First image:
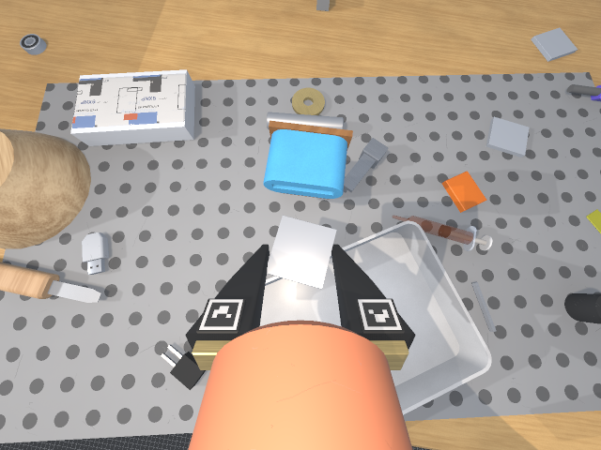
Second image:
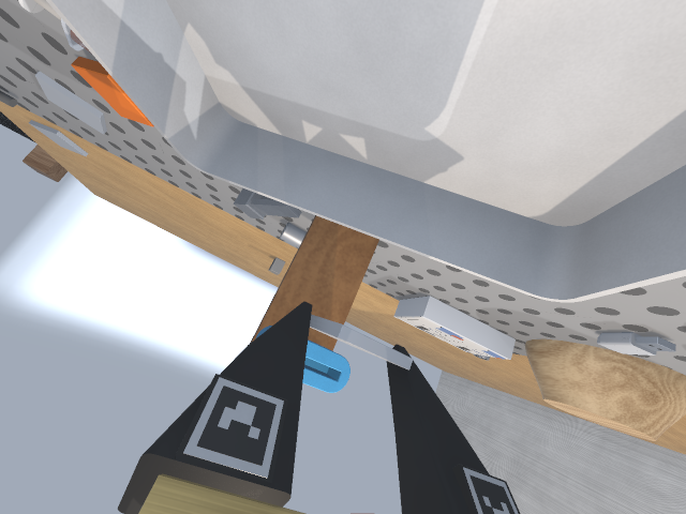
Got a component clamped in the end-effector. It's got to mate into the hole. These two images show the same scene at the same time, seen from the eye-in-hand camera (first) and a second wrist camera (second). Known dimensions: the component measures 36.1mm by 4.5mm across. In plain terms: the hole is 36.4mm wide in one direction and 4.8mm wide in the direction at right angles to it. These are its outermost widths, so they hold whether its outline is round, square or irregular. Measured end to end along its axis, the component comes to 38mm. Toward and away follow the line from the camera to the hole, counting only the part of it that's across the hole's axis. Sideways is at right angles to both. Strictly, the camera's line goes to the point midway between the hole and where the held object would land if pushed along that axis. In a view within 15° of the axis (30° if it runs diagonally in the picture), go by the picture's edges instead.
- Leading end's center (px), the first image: x=309, y=223
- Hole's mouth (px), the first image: x=302, y=189
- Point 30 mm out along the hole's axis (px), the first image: x=296, y=238
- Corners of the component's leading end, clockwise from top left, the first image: x=282, y=215, x=336, y=229, x=335, y=231, x=283, y=217
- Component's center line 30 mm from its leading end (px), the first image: x=296, y=267
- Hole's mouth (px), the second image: x=310, y=364
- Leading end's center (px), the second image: x=325, y=329
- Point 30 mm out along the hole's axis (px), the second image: x=334, y=381
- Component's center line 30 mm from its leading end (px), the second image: x=364, y=343
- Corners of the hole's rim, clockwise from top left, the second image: x=280, y=346, x=341, y=372, x=337, y=381, x=275, y=356
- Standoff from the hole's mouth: 15.2 mm
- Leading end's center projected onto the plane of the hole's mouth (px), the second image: x=314, y=325
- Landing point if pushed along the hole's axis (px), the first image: x=312, y=201

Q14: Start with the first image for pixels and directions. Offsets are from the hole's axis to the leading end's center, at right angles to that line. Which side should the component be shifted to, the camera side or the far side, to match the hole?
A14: The camera side, 18.1 mm.

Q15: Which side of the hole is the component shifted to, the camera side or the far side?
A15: The far side, 18.1 mm.

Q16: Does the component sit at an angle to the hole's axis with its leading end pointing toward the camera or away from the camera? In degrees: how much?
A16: Away, 1°

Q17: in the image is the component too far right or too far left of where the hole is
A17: too far right

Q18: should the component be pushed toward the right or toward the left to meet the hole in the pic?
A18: toward the left

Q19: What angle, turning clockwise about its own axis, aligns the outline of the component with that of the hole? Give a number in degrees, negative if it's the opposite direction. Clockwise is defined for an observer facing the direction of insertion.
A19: +1

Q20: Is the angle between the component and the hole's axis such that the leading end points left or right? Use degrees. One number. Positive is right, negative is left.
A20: +8

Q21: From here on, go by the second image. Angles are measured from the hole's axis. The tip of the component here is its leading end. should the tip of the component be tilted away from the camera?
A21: yes

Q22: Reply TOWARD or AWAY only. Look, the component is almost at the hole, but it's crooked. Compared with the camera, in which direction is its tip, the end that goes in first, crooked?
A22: TOWARD

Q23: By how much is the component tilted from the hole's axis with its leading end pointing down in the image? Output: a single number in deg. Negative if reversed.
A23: 0
